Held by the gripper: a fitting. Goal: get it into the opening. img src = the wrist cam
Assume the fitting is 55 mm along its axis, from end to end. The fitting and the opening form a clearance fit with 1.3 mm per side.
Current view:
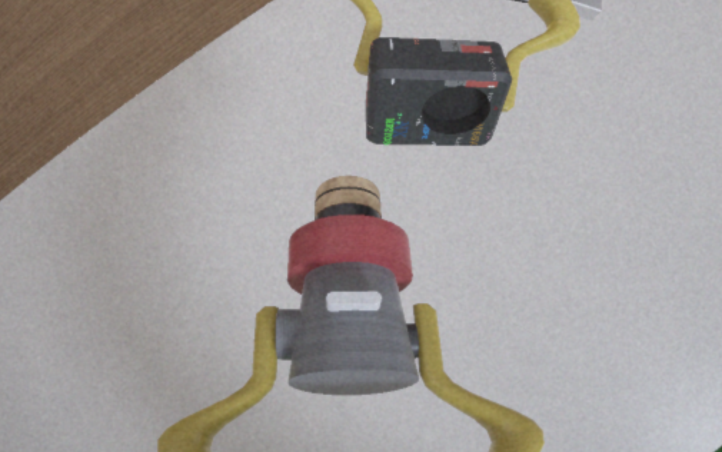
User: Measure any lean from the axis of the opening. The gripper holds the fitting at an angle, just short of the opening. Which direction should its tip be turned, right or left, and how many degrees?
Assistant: Right, 2 degrees

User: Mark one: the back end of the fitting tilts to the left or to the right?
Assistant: right

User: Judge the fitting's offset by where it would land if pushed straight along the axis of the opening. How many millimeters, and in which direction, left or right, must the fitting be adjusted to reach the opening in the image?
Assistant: 33.8 mm, right

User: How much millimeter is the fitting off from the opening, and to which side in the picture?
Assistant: 33.8 mm to the left

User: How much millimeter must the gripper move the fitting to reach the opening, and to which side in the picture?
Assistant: 33.8 mm to the right

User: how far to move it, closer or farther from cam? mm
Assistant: closer, 8.9 mm

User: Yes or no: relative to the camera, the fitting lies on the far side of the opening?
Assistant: Yes

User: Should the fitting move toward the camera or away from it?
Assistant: toward
